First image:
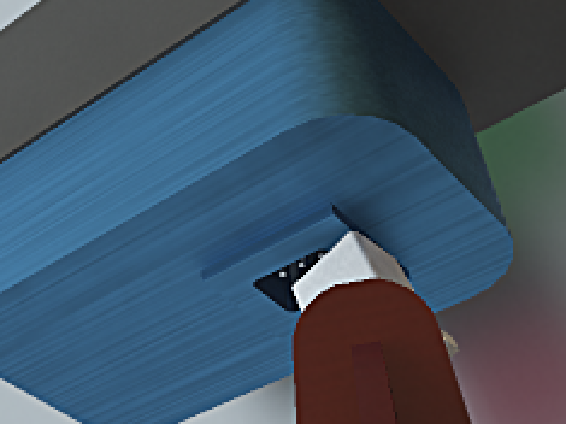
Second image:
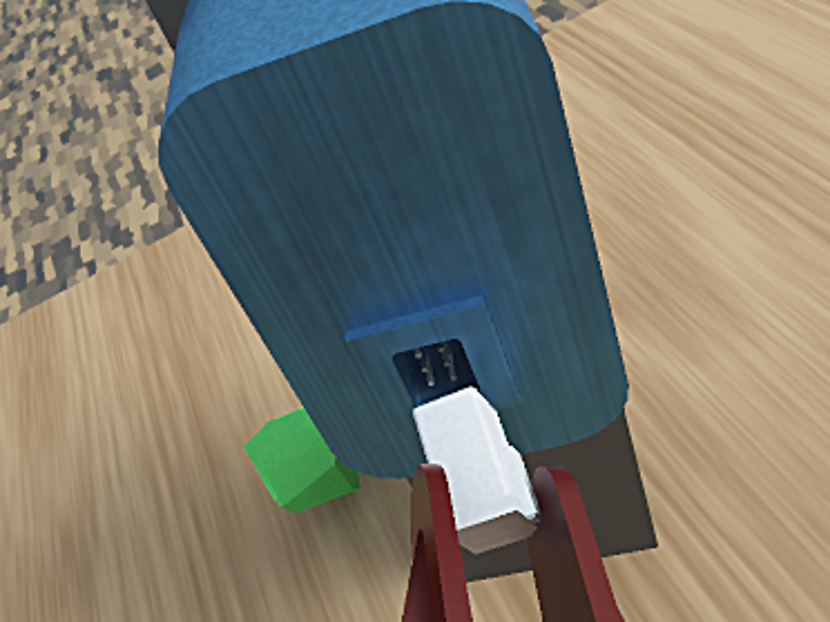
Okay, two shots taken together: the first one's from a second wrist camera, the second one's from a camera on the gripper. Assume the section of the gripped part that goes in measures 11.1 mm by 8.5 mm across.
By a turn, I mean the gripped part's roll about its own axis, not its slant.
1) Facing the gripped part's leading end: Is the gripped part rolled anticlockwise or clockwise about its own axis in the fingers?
Clockwise
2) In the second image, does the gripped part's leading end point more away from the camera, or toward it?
Away
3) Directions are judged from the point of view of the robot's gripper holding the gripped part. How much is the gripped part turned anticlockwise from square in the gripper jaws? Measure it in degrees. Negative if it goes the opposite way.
29
